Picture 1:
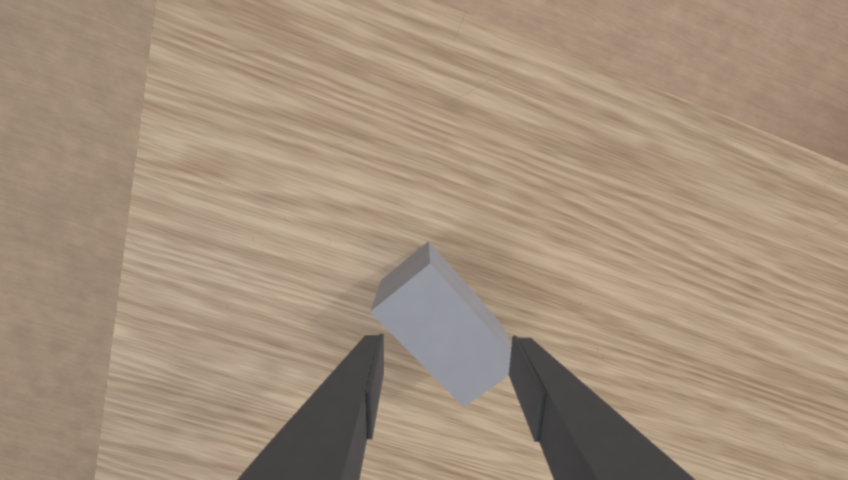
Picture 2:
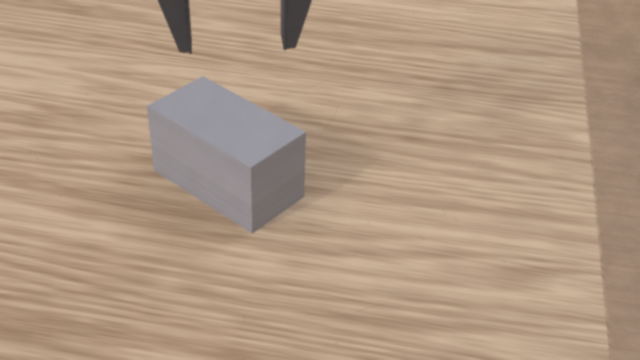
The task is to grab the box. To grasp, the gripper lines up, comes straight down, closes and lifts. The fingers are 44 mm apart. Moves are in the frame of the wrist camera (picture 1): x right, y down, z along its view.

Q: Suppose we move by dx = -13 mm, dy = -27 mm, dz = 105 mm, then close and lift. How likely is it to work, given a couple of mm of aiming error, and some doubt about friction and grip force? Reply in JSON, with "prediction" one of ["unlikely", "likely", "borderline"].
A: {"prediction": "unlikely"}
